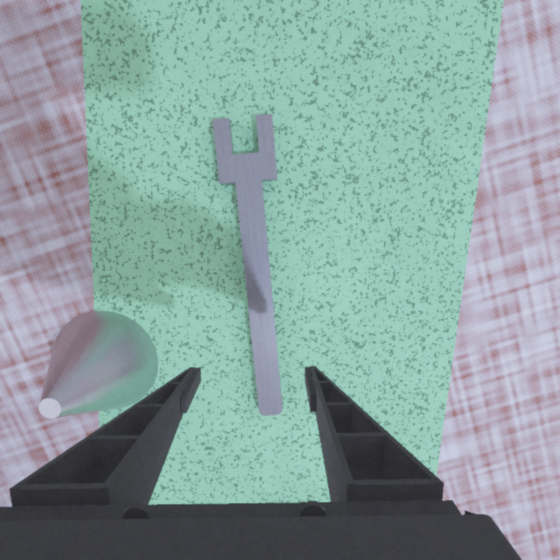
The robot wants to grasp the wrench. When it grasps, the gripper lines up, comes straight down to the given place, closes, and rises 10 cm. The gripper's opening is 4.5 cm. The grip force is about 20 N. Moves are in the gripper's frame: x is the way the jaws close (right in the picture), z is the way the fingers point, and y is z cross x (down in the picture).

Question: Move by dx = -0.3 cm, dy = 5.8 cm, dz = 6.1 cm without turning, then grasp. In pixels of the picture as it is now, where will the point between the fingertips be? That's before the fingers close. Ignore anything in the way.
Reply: (254, 417)

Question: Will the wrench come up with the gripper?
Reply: No

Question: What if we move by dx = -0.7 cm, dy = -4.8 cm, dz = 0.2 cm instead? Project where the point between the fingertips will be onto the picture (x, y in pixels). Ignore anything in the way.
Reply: (233, 264)

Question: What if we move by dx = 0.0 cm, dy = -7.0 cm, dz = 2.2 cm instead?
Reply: (253, 212)

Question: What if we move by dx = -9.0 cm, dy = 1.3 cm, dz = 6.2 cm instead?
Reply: (112, 350)

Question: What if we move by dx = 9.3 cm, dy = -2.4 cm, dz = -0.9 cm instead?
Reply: (481, 325)
